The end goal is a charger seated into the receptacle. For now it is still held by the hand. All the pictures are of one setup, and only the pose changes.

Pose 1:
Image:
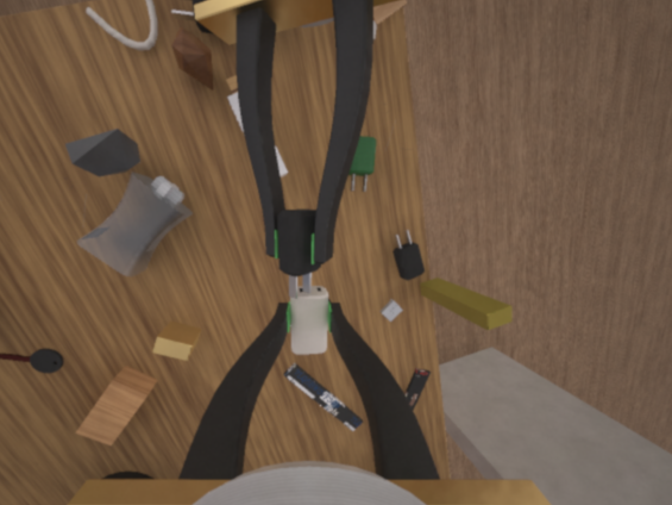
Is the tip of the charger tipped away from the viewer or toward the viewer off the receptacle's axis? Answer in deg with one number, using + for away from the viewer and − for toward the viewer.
0
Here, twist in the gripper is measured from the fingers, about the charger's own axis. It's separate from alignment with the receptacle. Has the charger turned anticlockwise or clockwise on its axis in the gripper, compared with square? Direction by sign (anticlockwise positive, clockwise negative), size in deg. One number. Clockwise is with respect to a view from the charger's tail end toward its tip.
-19
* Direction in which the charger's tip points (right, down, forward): [-0.02, 0.94, 0.34]
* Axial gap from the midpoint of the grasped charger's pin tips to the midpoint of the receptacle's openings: 0.3 mm

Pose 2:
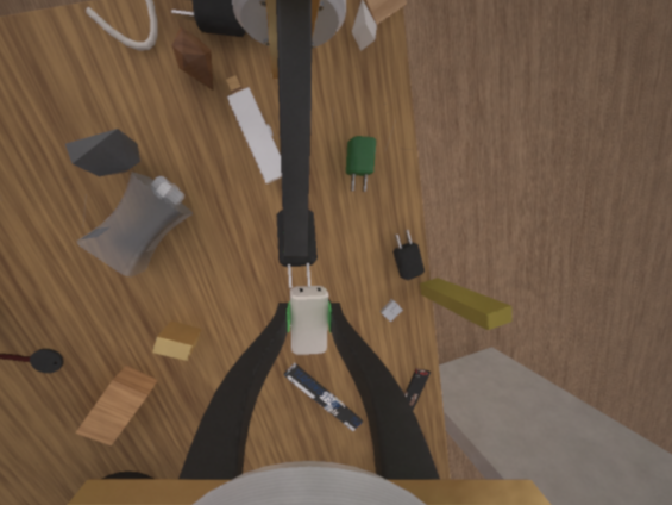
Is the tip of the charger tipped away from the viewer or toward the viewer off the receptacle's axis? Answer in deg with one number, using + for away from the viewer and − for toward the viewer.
-29
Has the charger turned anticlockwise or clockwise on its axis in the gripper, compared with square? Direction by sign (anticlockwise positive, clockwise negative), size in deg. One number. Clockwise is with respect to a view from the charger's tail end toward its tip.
0
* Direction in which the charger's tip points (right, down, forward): [0.07, 0.99, -0.16]
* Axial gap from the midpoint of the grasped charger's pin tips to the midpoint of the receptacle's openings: 3.3 mm

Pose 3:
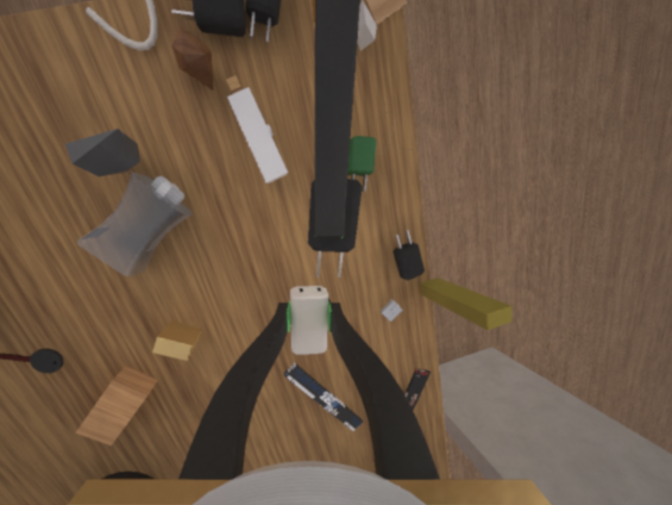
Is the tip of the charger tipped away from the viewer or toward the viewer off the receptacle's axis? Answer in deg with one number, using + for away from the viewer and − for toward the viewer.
0
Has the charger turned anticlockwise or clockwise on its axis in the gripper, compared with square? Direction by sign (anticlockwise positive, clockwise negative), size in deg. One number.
+7
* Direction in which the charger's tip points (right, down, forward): [-0.06, 0.94, 0.34]
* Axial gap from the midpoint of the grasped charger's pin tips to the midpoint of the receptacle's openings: 17.1 mm

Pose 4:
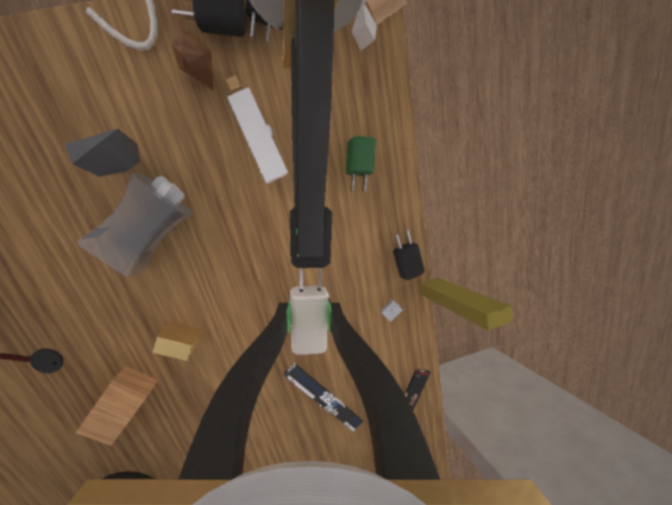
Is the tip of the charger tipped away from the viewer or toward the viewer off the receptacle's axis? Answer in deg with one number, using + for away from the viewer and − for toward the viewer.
0
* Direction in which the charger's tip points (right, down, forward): [0.00, 0.94, 0.35]
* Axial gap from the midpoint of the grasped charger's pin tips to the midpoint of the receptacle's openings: 1.5 mm

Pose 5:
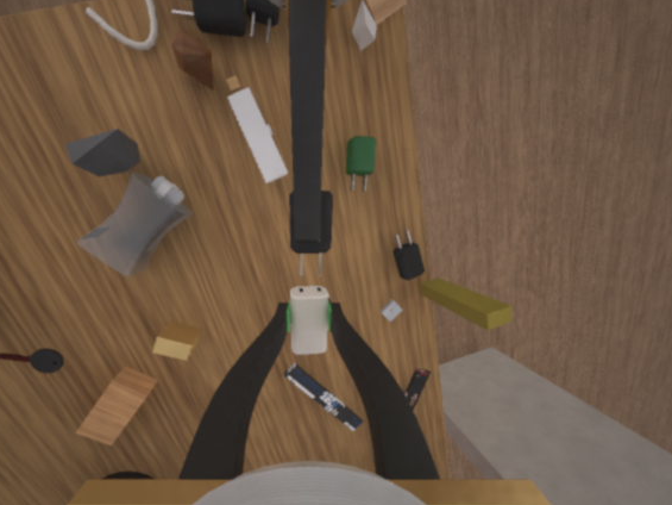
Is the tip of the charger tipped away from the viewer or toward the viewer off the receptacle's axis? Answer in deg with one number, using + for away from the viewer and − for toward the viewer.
0
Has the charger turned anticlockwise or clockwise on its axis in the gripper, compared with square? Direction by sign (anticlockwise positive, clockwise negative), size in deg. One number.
+7
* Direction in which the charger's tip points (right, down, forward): [0.00, 0.94, 0.35]
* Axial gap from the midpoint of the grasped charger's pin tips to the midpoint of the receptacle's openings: 11.4 mm

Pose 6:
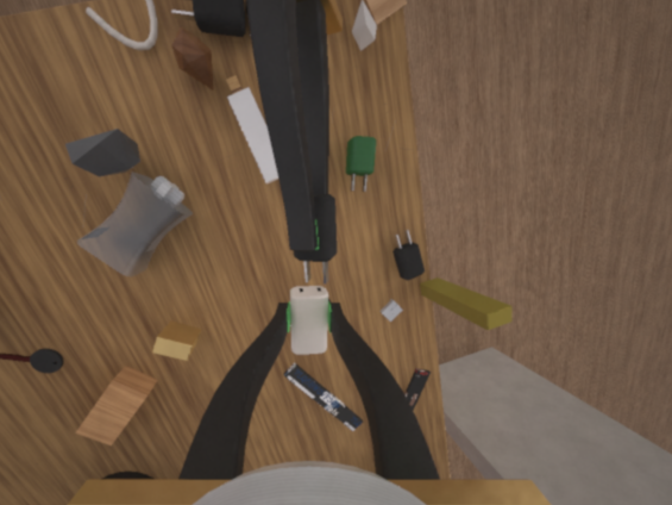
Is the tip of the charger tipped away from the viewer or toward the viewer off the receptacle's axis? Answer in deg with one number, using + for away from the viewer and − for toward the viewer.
+3
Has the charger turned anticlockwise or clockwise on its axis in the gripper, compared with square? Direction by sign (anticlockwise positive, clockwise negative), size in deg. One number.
-3
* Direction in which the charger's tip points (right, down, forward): [0.08, 0.92, 0.40]
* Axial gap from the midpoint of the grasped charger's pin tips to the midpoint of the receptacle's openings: 8.6 mm

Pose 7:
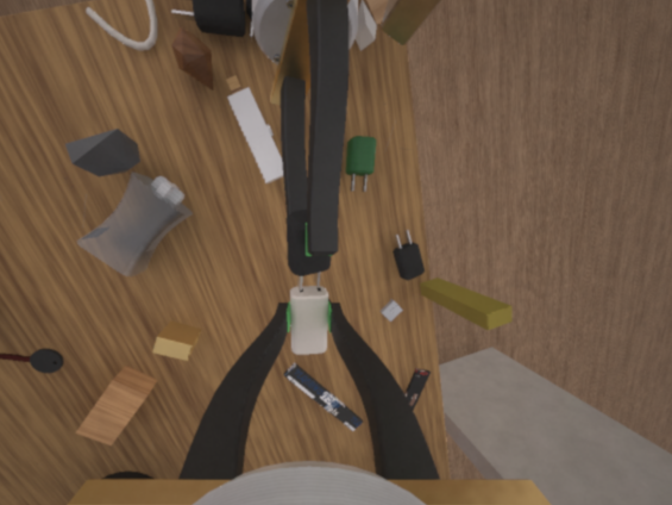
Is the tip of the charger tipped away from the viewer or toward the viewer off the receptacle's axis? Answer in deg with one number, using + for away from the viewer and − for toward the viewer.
+22
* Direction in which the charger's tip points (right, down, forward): [-0.03, 0.73, 0.68]
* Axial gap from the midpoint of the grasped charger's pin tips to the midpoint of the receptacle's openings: 2.8 mm
